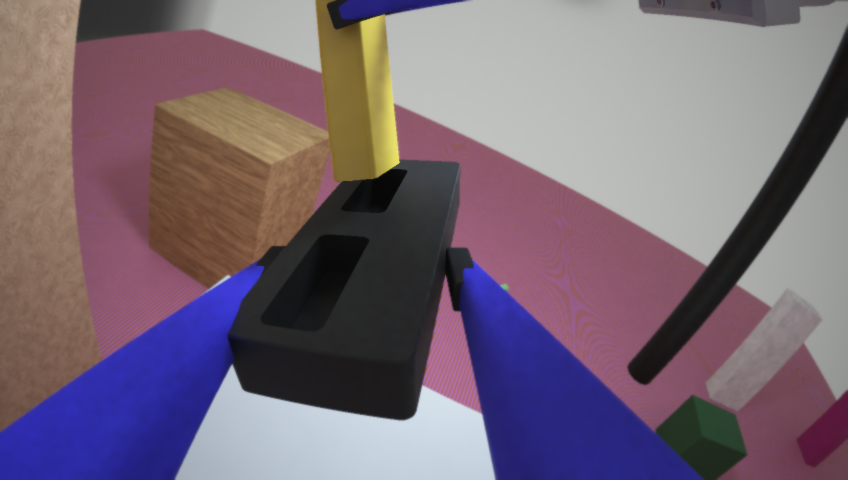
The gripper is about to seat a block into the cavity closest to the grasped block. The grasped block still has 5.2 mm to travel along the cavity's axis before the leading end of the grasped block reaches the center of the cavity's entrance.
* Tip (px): (370, 171)
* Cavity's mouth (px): (377, 187)
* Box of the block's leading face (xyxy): [332, 162, 400, 182]
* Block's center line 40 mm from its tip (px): (357, 45)
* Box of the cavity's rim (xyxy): [338, 168, 408, 213]
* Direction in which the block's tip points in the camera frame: [0.09, 0.96, 0.27]
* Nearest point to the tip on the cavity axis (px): (376, 172)
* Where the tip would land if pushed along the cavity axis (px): (371, 186)
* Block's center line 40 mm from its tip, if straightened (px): (364, 43)
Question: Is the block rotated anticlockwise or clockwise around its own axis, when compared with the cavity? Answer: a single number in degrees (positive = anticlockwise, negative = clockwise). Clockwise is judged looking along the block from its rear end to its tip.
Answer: 2
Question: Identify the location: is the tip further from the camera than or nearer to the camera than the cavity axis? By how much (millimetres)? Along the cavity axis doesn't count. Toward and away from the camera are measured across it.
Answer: Further, 1.5 mm
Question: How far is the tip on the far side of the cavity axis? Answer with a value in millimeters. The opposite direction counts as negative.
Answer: 1.5
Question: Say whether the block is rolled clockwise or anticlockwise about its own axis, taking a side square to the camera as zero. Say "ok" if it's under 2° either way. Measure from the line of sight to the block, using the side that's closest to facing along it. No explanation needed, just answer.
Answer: Clockwise
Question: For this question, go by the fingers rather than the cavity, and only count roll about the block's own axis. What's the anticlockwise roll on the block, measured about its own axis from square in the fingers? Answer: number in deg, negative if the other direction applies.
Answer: -14
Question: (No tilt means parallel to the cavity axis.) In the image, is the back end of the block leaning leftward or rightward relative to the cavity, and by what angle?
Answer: Leftward, 3°
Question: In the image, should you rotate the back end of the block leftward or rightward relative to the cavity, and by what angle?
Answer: Rightward, 3°
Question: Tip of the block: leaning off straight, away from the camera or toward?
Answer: Toward
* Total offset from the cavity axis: 2.5 mm
